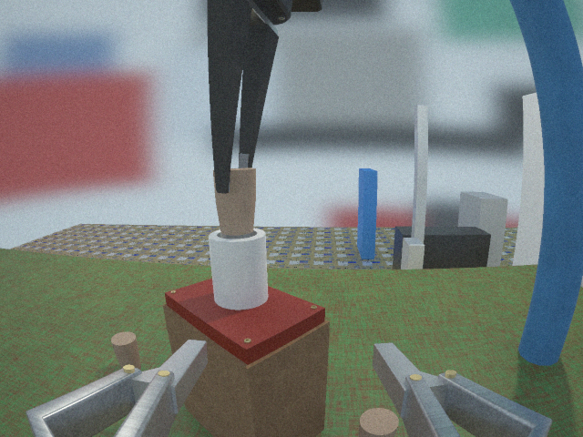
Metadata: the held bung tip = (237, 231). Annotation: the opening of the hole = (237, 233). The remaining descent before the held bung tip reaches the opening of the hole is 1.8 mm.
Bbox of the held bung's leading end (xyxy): [220, 227, 253, 235]
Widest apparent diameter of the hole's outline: 41 px
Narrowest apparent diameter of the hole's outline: 10 px
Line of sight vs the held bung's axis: 77 degrees
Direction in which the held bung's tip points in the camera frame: [0.01, 0.98, 0.20]
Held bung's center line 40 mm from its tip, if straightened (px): (234, 173)
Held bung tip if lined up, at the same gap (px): (236, 231)
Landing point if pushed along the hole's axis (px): (237, 233)

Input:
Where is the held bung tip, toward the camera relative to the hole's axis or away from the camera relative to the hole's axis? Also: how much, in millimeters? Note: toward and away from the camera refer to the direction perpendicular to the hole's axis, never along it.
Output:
Unclear from this view: probably between 8 mm toward and 5 mm away. I'd look again from closer, or from another side.

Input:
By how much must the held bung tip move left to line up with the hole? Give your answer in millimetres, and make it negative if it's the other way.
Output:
0
